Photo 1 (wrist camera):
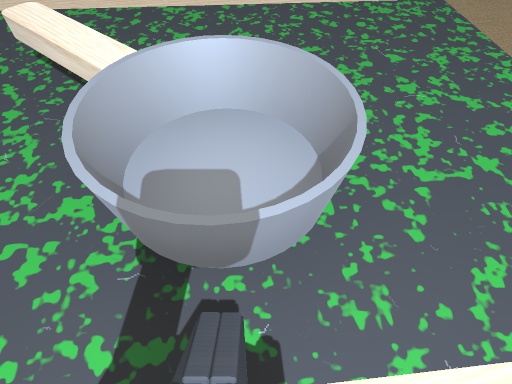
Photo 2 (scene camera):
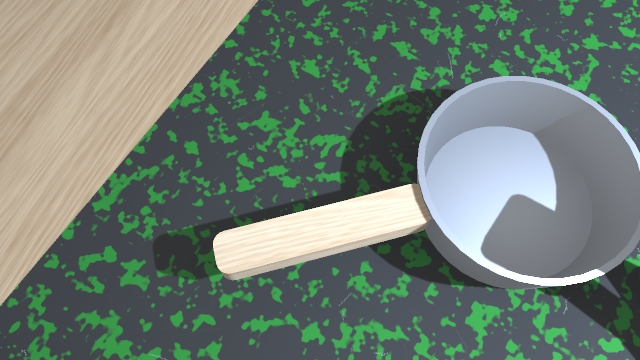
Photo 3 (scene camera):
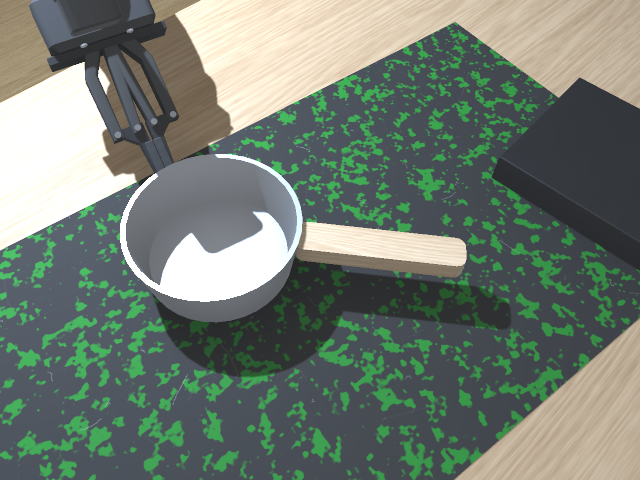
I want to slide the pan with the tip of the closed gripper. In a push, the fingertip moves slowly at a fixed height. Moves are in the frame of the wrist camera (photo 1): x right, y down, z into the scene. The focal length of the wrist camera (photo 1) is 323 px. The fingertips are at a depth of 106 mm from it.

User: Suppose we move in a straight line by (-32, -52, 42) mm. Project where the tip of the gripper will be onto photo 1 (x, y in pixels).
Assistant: (160, 177)

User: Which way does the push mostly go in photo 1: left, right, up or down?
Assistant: up

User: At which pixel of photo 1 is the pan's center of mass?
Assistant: (208, 142)

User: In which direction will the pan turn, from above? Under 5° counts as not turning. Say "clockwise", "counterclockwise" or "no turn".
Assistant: clockwise
